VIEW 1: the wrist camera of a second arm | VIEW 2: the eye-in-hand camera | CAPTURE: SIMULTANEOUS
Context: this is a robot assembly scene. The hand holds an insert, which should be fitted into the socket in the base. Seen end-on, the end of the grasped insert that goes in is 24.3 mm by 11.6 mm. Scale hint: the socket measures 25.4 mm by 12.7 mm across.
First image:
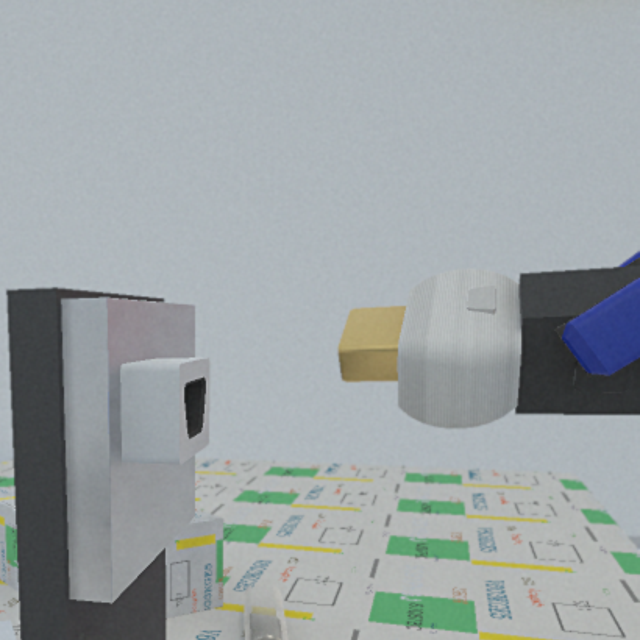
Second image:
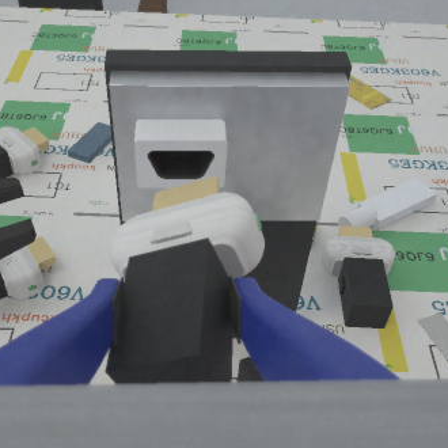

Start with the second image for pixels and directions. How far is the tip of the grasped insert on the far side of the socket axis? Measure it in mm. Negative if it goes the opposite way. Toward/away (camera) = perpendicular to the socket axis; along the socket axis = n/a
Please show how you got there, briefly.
The second image: tip at (191, 195), socket at (180, 165)
The first image: tip at (345, 348), socket at (195, 407)
Let g be the gap along the axis, d the offset away from the second image's camera, and s the offset to the right in the second image
s ≈ 3.9 mm
In the second image it looks 10.8 mm out along the axis: 0.61 g + 0.79 d - 0.01 s = 10.8
In the first image it looks 36.3 mm out along the axis: 0.98 g + 0.03 d + 0.21 s = 36.3
Solving: g = 36.7 mm, d = -14.6 mm
=> -14.6
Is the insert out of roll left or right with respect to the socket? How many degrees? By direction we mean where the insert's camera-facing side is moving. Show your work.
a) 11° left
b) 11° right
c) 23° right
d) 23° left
Across its tip, its midline runs from (163, 203) to (221, 187)
Matched to the socket, that would run from (160, 193) to (223, 197)
So it's rolled about 23° left
=> d
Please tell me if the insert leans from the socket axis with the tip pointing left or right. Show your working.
Tip at (191, 195)
50 mm back along its center line: (179, 303)
If it were straight, that would be at (195, 306)
The difference has a component of 16.4 px left
At about 3.38 px/mm, that's 16.4 / 3.38 = 4.9 mm
Its rear end leans asin(4.9 / 50) = 6° that way, so its tip points right
=> right
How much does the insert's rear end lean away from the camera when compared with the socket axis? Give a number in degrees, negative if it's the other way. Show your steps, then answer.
Tip at (191, 195)
50 mm back along its center line: (179, 303)
If it were straight, that would be at (195, 306)
The difference has a component of 2.4 px closer to the camera
At about 2.13 px/mm, that's 2.4 / 2.13 = 1.1 mm
Its rear end leans asin(1.1 / 50) = 1° that way, so its tip points farther from the camera
=> -1
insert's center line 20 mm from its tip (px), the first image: (433, 345)
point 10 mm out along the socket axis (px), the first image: (234, 408)
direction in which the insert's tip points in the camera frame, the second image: [0.06, -0.71, 0.70]
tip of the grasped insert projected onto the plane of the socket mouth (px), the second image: (189, 135)
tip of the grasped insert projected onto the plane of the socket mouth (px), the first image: (198, 350)
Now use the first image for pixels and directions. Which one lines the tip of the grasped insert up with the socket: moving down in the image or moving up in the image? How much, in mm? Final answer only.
14.9 mm down
